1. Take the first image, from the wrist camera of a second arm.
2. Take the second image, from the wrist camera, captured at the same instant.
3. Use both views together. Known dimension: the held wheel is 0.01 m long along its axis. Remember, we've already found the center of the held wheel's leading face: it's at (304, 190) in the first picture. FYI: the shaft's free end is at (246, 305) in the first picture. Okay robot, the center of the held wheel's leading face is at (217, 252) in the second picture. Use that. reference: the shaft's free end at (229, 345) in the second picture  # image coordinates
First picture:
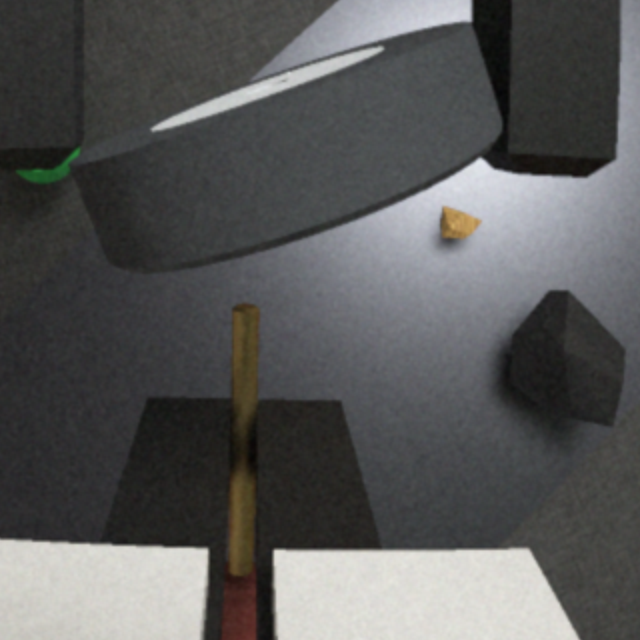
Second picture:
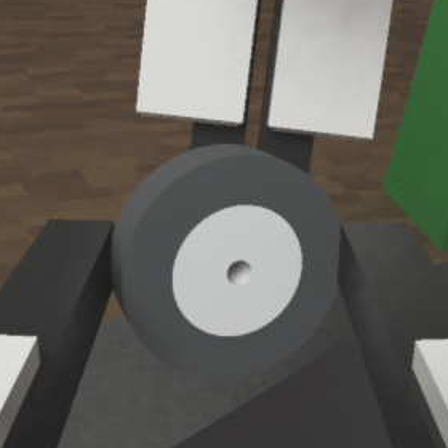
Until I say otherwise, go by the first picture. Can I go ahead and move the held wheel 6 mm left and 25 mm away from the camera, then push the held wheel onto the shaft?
Not yet. Swing the held wheel's tail end 21 degrees right and 3 degrees away from the camera, pivoting on its leading end. Then make that move, and push it straight on.
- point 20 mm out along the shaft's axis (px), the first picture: (248, 137)
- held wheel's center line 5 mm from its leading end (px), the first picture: (285, 137)
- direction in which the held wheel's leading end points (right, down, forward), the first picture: [0.35, 0.89, 0.30]
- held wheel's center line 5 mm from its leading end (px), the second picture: (228, 262)
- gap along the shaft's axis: 17 mm
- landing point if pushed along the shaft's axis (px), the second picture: (218, 222)
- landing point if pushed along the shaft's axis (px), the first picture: (298, 376)

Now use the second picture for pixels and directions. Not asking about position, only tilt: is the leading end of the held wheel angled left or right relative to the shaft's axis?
left
